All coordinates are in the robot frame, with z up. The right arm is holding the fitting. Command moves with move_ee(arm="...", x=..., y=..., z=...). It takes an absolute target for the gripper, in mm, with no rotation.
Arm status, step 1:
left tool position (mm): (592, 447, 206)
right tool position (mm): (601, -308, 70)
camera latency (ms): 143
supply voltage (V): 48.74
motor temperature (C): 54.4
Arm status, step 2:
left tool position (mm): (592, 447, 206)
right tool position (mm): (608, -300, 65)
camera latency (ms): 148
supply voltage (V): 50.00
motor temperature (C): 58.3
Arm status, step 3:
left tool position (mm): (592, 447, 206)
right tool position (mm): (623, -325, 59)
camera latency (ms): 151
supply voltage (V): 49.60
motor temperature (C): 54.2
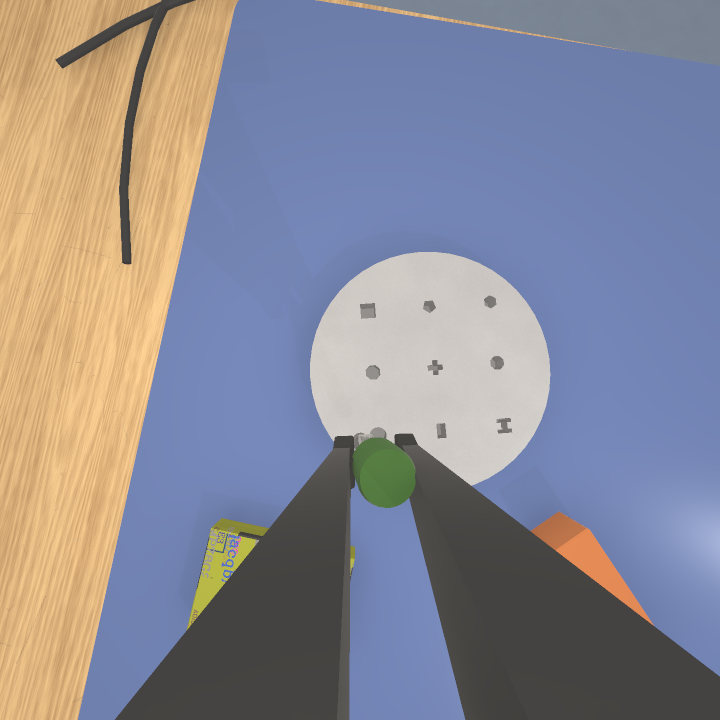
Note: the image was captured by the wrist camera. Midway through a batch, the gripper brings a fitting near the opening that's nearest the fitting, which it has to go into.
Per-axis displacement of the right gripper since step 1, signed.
(22, -17, -11)
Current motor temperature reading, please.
54.2 C
